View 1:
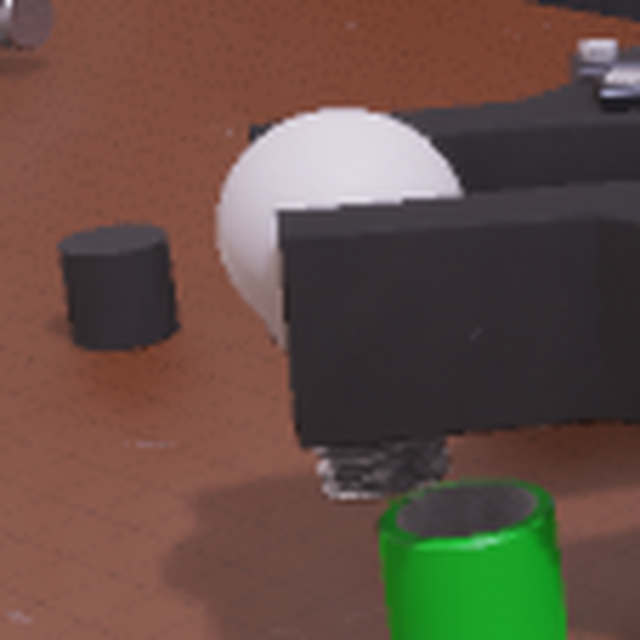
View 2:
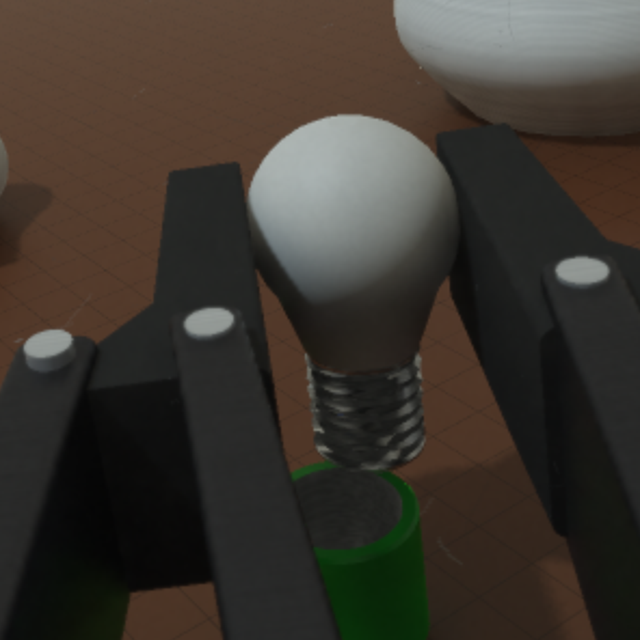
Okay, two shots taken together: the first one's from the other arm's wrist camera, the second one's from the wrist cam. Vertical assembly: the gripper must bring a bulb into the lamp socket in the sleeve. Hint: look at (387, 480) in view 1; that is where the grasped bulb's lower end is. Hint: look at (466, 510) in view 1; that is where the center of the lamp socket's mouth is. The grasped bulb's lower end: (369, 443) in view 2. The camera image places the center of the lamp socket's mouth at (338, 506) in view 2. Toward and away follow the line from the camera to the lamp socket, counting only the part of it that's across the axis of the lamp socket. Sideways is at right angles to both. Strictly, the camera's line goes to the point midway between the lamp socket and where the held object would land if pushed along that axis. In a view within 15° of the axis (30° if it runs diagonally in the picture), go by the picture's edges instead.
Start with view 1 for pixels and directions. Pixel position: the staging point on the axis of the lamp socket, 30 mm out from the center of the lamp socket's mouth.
(438, 253)
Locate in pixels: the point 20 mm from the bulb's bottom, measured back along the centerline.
(358, 310)
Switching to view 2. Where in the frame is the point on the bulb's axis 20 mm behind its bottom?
(357, 295)
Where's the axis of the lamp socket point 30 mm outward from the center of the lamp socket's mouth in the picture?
(312, 282)
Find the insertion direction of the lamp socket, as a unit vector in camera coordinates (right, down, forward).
[0.14, 0.95, 0.28]
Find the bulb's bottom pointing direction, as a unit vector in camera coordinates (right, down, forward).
[0.12, 0.96, 0.24]
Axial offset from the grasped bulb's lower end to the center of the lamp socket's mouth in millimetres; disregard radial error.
3 mm
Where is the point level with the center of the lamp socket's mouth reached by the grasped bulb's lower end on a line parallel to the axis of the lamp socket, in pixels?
(371, 464)
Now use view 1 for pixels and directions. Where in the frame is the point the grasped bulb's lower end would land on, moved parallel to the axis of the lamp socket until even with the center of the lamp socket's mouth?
(390, 505)
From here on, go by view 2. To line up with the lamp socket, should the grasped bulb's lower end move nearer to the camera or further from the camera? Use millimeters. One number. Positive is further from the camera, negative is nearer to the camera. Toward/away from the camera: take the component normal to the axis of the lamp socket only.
-8
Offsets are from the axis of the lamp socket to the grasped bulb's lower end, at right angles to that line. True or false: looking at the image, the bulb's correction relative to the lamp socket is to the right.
False
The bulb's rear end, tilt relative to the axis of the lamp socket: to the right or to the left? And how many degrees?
1° right
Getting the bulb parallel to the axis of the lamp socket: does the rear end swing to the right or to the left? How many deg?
1° left
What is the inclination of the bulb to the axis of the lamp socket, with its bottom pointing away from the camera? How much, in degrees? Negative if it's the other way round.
-3
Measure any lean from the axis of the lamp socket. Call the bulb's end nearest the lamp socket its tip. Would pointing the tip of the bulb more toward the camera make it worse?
Yes
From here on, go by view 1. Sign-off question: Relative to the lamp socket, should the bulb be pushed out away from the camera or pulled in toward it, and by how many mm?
In toward the camera, 4 mm
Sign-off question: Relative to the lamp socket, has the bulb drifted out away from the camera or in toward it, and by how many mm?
Out away from the camera, 4 mm
